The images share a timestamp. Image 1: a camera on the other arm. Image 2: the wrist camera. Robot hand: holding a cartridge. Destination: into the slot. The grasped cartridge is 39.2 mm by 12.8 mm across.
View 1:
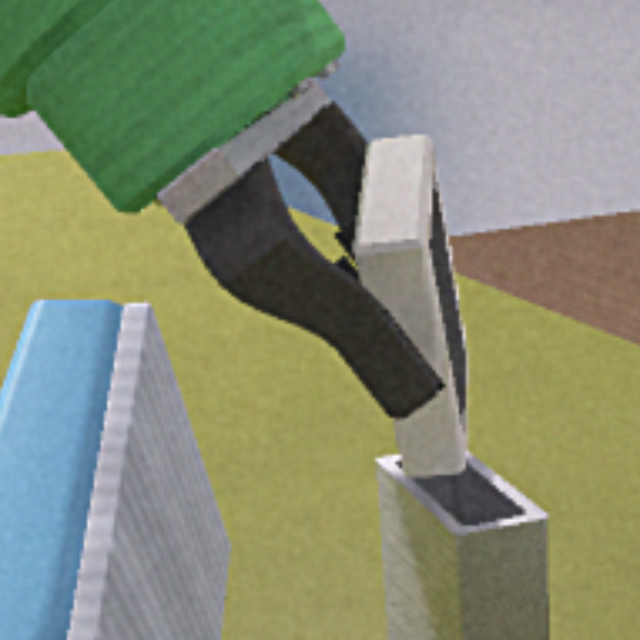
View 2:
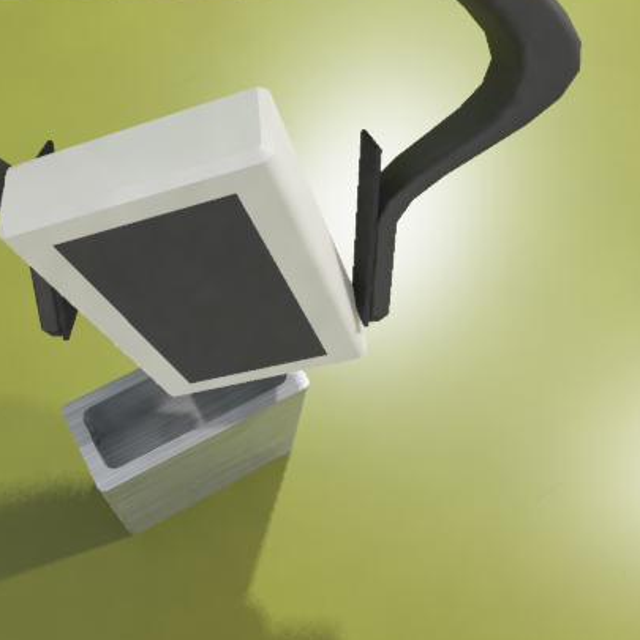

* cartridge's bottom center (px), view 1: (438, 417)
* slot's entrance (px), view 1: (457, 486)
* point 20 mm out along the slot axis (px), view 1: (453, 392)
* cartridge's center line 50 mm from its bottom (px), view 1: (397, 210)
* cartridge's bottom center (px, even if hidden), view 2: (263, 351)
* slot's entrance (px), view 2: (186, 395)
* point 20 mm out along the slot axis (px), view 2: (179, 354)
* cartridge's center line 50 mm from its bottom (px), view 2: (142, 183)
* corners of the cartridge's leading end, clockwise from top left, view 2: (176, 347), (354, 307), (361, 355), (176, 393)
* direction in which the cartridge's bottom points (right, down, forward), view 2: [0.34, 0.46, 0.82]
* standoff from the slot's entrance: 9.6 mm
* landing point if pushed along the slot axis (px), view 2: (262, 370)
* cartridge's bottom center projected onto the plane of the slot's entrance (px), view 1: (440, 460)
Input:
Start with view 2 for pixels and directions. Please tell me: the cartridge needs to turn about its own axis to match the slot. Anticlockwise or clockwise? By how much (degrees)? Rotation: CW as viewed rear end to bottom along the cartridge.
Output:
anticlockwise, 26°
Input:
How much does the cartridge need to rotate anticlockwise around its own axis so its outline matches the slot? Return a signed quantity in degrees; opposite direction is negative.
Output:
+26
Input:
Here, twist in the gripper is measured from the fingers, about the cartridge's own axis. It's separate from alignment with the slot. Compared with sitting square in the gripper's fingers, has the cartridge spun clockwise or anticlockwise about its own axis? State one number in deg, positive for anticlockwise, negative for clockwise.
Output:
-1
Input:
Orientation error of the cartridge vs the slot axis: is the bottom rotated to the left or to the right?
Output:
right
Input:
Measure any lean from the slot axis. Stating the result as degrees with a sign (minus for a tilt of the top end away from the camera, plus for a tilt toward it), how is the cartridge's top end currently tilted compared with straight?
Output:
-5°
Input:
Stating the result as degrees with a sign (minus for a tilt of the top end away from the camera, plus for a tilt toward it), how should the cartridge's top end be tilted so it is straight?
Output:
+5°
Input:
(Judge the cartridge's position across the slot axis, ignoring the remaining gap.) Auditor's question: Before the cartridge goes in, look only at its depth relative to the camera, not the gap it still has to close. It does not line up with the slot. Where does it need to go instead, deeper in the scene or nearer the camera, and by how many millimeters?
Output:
Nearer the camera, 4.8 mm
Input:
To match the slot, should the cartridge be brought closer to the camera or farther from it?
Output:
Closer
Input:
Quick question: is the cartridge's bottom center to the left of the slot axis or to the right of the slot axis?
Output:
right
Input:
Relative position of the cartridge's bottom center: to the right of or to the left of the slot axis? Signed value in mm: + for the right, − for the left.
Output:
+15.3
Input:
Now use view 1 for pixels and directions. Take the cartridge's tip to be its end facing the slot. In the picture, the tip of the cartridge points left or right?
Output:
right
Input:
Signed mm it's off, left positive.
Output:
3.4 mm
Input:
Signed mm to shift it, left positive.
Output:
-3.4 mm
